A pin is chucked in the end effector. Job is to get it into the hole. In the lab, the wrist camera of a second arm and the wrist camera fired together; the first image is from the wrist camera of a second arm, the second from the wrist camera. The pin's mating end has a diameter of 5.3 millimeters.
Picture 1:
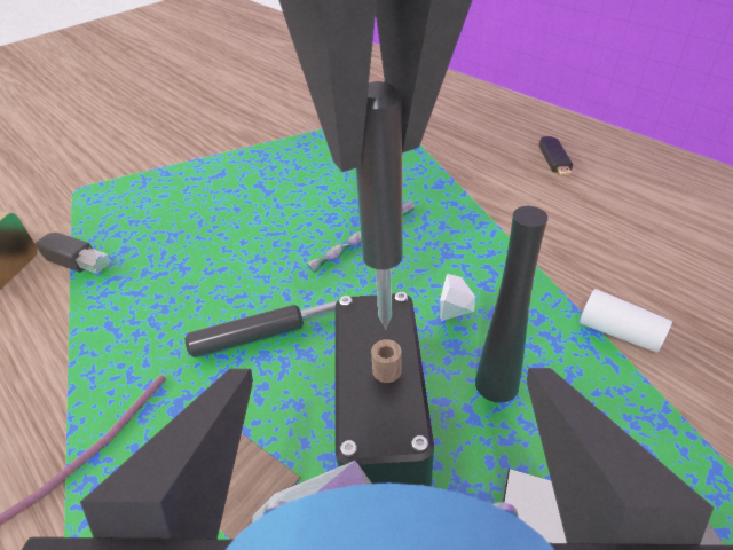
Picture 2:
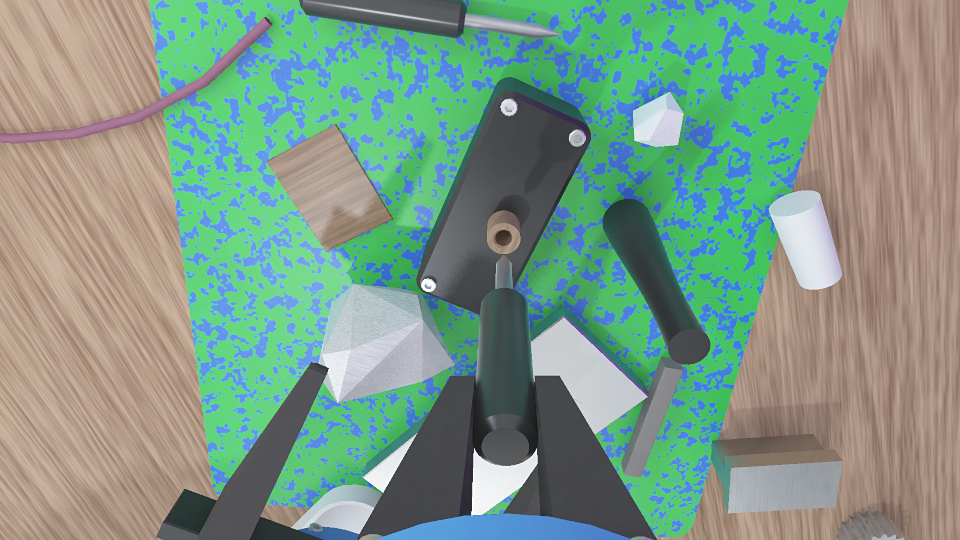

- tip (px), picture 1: x=385, y=328
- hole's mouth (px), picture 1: x=386, y=351
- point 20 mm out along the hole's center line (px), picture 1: x=384, y=318
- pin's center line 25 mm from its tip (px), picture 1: x=383, y=282
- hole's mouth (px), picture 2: x=503, y=238
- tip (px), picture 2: x=503, y=256
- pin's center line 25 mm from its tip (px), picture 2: x=504, y=289
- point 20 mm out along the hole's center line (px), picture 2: x=503, y=261
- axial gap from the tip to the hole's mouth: 14 mm
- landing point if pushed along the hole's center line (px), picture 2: x=503, y=239
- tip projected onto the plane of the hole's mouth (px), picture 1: x=386, y=351
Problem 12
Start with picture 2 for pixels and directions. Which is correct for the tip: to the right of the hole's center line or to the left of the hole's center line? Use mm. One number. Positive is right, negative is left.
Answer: 0
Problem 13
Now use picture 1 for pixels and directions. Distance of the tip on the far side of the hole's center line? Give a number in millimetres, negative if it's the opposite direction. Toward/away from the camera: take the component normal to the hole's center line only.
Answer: 0
